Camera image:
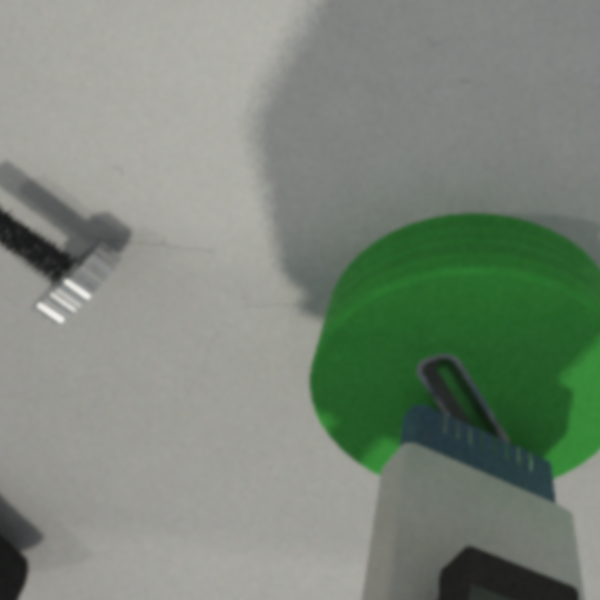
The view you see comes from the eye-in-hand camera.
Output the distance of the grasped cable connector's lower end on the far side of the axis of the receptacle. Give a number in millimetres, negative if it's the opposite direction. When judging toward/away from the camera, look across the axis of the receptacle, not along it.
4.8
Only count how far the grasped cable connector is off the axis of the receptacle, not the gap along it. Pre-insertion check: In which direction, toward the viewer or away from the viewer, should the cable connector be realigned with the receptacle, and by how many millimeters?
Toward the viewer, 4.8 mm
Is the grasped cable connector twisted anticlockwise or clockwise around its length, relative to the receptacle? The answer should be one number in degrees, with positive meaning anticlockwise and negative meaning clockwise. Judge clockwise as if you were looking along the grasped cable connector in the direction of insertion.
34
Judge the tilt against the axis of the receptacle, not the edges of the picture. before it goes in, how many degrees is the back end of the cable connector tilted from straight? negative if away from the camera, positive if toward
+2°
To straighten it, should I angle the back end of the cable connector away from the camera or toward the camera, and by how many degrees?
Away from the camera, 2 degrees
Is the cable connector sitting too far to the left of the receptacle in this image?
No
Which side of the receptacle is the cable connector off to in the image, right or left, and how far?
Right, 1.8 mm
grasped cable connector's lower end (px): (479, 442)
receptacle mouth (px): (469, 414)
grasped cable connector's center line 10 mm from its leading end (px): (479, 495)
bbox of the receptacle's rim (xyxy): [423, 359, 510, 464]
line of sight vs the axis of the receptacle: 53 deg
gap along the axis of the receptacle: 2.0 mm
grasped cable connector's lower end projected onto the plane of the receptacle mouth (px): (479, 431)
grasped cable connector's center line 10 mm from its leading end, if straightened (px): (480, 497)
